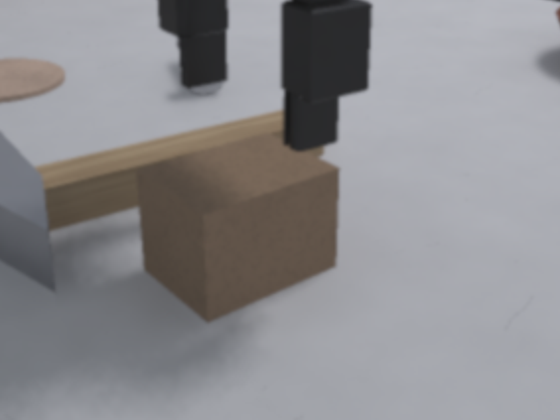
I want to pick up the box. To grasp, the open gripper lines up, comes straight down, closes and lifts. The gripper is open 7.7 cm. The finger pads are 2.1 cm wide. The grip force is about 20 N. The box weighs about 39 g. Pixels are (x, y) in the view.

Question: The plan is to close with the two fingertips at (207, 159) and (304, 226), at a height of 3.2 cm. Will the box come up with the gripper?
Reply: Yes
